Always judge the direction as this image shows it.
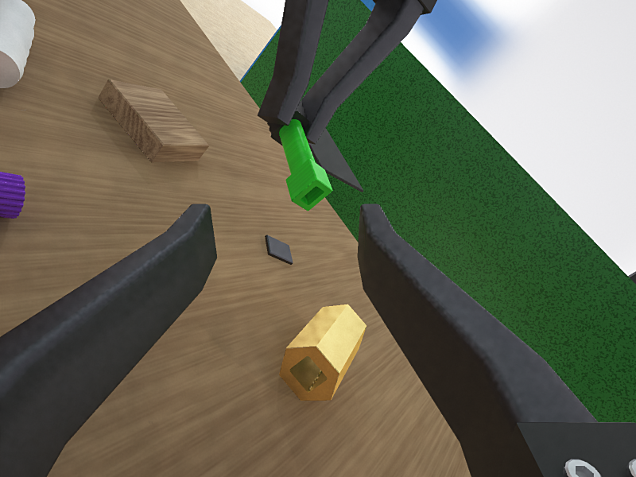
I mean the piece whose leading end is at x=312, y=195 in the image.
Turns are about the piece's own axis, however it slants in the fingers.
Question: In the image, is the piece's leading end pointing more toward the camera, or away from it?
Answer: Toward

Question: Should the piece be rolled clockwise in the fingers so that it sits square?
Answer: No
